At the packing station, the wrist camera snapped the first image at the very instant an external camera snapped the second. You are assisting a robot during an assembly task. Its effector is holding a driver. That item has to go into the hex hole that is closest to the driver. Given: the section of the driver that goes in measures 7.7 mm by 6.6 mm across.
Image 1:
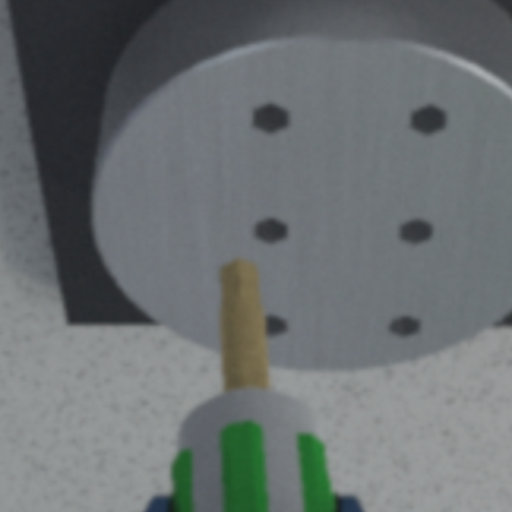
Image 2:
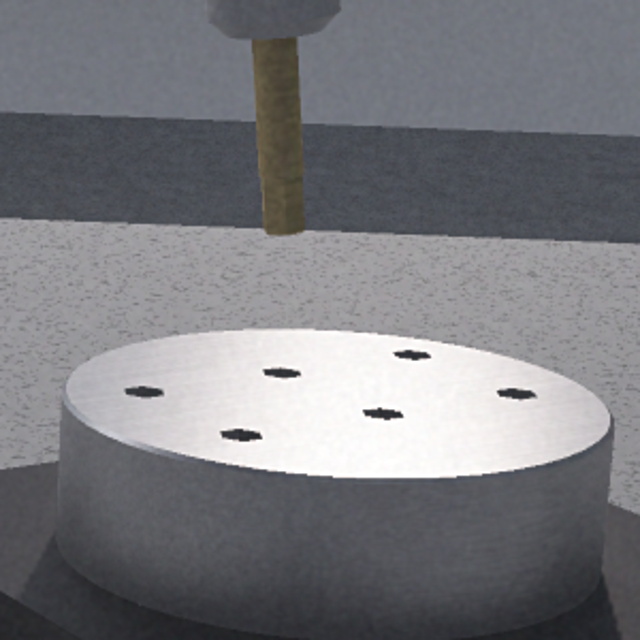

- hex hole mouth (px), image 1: [270, 118]
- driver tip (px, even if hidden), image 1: [238, 272]
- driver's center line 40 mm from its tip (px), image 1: [250, 450]
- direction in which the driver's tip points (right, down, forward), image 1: [-0.07, -0.74, 0.67]
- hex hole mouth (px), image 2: [241, 435]
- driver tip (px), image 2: [284, 232]
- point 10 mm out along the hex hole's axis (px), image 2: [244, 380]
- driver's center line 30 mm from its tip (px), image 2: [275, 58]
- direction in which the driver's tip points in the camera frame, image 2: [0.08, 0.96, 0.25]
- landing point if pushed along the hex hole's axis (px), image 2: [272, 440]
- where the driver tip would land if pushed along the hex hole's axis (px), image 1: [243, 129]

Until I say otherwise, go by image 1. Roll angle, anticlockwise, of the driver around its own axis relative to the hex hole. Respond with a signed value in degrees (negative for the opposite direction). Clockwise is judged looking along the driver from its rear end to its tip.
0

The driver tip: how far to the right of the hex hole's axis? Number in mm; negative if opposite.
-5.1

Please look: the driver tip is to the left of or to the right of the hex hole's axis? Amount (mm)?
left, 5.1 mm

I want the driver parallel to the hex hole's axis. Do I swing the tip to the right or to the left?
right

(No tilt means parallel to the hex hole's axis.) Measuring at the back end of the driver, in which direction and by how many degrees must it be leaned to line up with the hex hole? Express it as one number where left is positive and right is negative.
+4°

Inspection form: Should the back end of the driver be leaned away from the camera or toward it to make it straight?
The back end should be leaned 5° away from the camera.

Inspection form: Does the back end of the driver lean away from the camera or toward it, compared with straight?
The back end leans 5° toward the camera.

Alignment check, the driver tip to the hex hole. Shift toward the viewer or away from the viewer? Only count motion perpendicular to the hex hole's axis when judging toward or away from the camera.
toward

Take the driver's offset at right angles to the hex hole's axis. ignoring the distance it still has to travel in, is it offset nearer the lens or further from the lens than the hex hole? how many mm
further from the lens, 3.1 mm

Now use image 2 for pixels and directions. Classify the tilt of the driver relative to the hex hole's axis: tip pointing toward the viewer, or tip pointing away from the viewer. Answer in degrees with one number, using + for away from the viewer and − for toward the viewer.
0
